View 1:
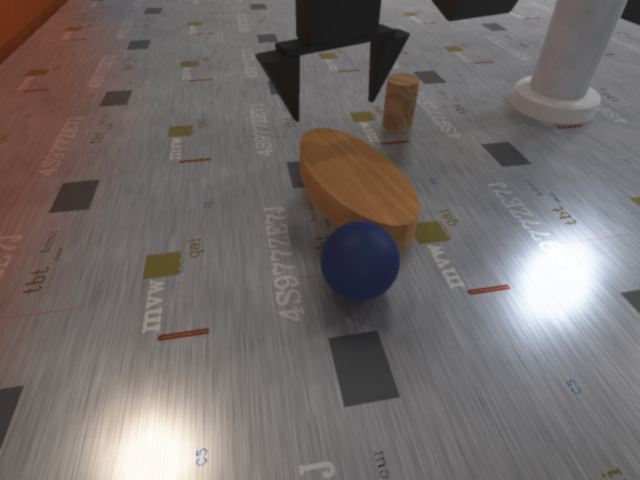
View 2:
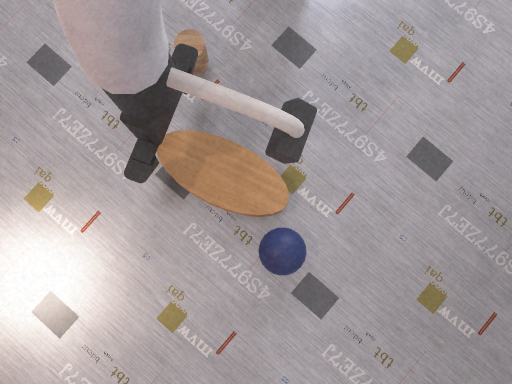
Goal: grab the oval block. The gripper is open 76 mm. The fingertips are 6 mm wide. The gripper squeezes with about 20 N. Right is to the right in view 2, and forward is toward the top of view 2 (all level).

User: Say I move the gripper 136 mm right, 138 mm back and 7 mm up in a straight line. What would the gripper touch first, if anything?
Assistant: Nothing
